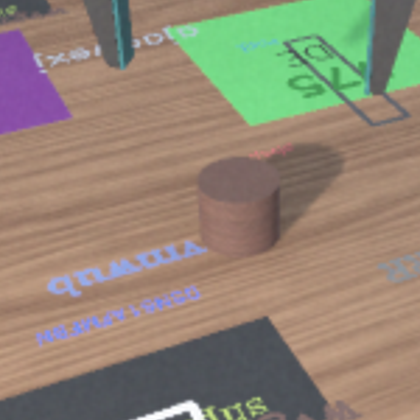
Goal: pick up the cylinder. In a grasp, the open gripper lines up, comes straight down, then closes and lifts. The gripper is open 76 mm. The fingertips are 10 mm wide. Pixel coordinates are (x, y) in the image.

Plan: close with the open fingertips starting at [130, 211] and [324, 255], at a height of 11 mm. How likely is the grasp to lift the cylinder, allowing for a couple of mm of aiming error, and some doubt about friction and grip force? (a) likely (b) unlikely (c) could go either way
b
